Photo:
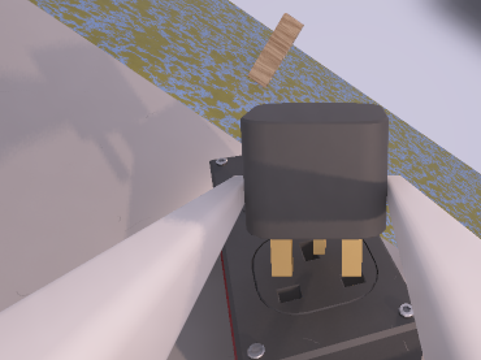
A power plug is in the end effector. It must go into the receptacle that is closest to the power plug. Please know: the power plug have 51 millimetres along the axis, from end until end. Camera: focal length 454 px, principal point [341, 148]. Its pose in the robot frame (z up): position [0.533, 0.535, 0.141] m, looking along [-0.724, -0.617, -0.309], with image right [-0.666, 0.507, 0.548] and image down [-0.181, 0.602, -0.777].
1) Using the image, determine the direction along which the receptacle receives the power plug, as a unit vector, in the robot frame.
[-0.53, 0.15, -0.83]
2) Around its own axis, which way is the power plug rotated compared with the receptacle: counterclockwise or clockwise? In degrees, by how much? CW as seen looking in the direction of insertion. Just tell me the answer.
Clockwise, 18.3°
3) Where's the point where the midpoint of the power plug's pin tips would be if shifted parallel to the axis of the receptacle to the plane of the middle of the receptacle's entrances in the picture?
[318, 272]
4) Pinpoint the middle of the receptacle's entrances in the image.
[314, 265]
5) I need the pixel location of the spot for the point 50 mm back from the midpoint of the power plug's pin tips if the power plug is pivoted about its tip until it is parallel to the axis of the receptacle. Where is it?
[318, 135]
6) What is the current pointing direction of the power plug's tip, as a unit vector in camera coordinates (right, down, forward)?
[0.00, 0.97, 0.24]
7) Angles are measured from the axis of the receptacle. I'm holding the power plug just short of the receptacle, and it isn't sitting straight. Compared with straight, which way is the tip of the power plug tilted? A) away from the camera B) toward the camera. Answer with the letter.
B
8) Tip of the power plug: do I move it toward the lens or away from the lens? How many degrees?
Away from the lens, 19.5°
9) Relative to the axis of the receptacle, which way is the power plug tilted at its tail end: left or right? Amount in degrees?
Left, 0.5°
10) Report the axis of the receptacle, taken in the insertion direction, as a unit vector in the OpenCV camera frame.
[-0.03, 0.83, 0.55]
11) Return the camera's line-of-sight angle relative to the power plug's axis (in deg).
62.2°
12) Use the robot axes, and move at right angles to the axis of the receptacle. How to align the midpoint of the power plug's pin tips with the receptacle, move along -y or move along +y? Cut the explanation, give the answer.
-y
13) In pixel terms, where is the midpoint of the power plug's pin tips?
[318, 260]
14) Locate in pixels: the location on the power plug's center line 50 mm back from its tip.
[316, 115]
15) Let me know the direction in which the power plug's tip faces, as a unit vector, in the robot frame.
[-0.35, 0.44, -0.83]
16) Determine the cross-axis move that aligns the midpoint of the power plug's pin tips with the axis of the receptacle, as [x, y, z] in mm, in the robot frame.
[-0.6, -3.7, -0.2]
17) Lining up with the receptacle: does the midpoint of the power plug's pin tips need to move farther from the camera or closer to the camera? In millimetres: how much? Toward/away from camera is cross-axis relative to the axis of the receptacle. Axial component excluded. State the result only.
Farther, 3.5 mm
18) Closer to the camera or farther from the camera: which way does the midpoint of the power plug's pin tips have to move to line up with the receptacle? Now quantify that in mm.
Farther, 3.5 mm
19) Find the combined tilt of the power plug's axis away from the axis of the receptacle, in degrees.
19.5°
